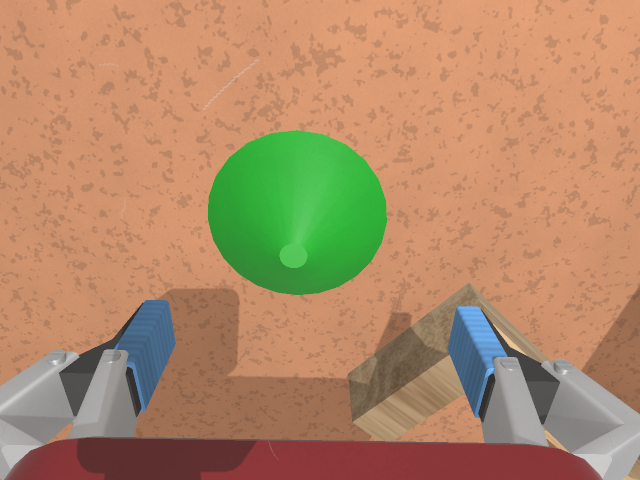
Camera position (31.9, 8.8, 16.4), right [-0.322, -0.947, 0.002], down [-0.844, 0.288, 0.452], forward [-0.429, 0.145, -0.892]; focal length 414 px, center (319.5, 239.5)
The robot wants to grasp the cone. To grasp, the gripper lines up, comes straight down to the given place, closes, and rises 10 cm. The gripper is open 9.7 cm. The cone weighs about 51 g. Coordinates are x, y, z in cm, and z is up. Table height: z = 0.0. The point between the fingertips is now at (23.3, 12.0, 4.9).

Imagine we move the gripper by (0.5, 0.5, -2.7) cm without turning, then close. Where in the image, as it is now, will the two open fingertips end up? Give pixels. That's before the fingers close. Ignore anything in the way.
(177, 274) and (417, 279)

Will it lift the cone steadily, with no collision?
No

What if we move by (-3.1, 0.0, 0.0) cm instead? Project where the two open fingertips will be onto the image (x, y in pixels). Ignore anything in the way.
(212, 385) and (466, 390)

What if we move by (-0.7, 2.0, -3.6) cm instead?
(166, 295) and (386, 300)
